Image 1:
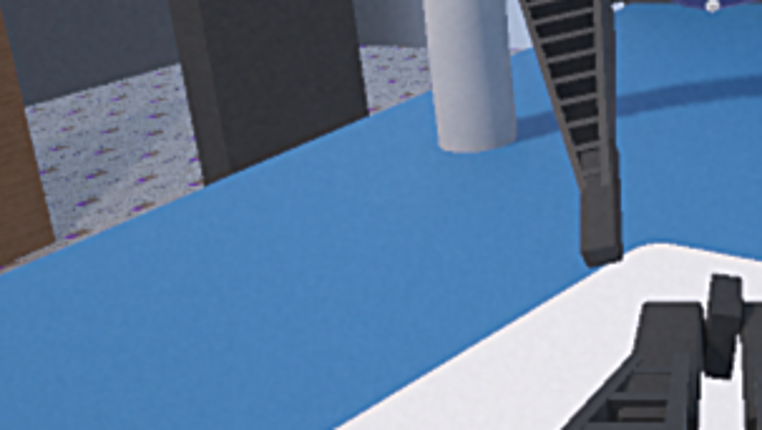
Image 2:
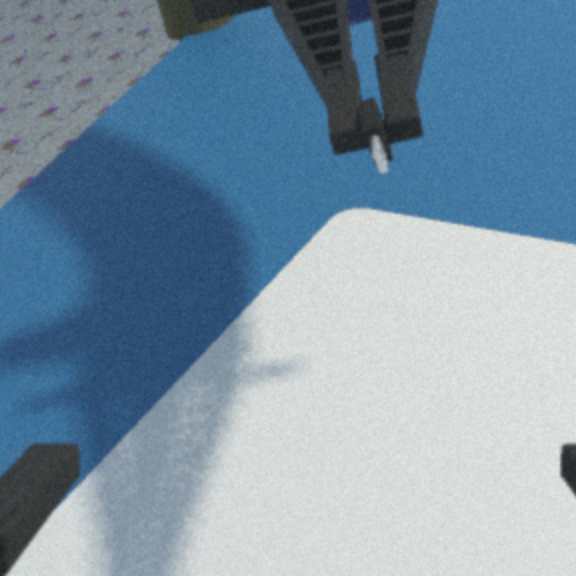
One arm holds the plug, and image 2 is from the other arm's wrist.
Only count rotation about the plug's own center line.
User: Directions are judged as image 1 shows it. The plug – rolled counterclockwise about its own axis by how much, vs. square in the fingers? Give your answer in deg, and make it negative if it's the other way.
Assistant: -8

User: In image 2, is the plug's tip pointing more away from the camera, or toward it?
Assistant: toward

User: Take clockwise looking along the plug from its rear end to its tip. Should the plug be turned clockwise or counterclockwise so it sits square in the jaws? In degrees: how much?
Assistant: 8° counterclockwise
